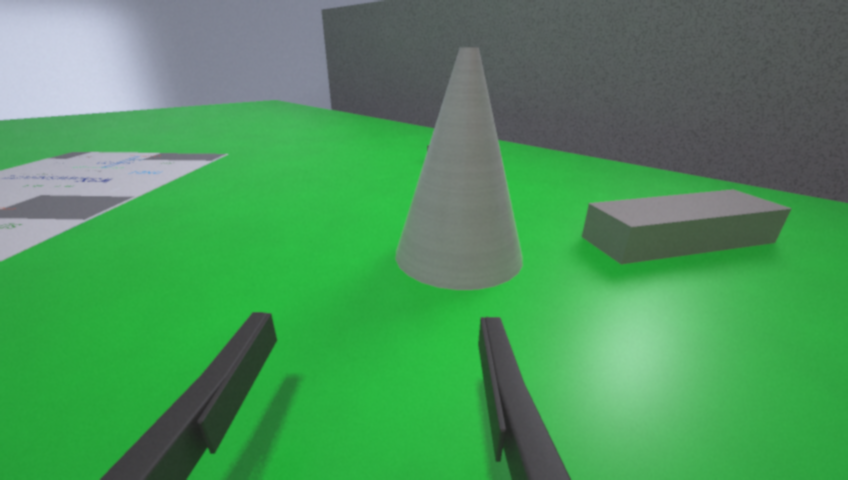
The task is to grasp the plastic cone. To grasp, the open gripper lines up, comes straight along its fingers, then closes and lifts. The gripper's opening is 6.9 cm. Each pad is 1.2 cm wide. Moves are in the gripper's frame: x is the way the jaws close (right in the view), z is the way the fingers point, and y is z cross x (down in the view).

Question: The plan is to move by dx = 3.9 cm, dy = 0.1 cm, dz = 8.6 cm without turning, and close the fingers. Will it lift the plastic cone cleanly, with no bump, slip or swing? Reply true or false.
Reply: false

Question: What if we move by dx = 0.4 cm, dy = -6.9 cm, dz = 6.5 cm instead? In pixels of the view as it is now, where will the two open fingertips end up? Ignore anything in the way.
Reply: [317, 91] and [484, 92]

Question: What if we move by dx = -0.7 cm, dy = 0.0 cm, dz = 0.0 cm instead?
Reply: [255, 326] and [458, 330]

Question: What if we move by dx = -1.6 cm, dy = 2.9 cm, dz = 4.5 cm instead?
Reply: [288, 313] and [431, 316]
